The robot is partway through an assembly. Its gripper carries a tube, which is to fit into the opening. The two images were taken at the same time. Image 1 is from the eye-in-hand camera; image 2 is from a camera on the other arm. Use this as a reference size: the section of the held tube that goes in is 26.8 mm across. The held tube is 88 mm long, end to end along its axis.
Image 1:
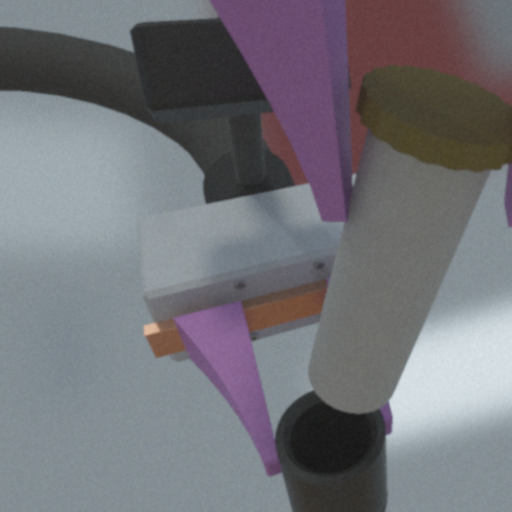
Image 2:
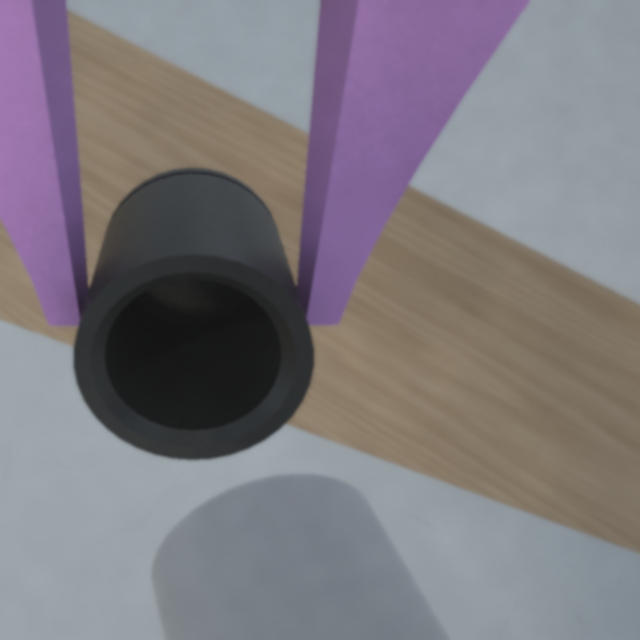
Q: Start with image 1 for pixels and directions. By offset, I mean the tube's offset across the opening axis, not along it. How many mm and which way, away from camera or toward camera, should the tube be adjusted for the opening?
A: 3.5 mm away from the camera.
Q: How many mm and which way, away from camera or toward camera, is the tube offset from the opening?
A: 3.5 mm toward the camera.
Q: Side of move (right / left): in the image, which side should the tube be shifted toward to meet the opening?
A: Left
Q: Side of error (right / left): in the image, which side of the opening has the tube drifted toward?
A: Right
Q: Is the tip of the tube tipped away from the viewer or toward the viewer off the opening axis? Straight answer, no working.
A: away
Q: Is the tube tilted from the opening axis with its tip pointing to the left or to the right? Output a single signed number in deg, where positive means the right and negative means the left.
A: -15
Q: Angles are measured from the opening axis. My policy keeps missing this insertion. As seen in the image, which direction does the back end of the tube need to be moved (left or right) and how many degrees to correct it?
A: Left, 15 degrees
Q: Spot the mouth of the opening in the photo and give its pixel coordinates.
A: [330, 431]
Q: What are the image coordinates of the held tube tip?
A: [352, 375]
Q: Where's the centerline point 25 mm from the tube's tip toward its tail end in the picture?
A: [371, 318]
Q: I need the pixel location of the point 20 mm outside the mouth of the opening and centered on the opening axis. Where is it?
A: [325, 394]
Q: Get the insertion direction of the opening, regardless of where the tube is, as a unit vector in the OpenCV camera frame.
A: [0.02, 0.79, 0.62]
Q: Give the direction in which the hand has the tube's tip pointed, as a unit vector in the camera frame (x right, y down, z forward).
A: [-0.25, 0.75, 0.61]
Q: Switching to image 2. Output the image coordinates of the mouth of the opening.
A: [192, 366]
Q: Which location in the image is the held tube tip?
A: [261, 548]
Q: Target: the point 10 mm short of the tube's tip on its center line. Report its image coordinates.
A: [292, 625]
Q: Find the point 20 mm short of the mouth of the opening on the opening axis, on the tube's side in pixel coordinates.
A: [193, 448]
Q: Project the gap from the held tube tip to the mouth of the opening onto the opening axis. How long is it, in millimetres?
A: 32.0 mm
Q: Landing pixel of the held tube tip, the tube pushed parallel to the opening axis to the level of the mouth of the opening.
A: [242, 394]
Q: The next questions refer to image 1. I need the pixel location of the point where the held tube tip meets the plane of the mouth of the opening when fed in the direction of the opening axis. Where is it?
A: [357, 436]
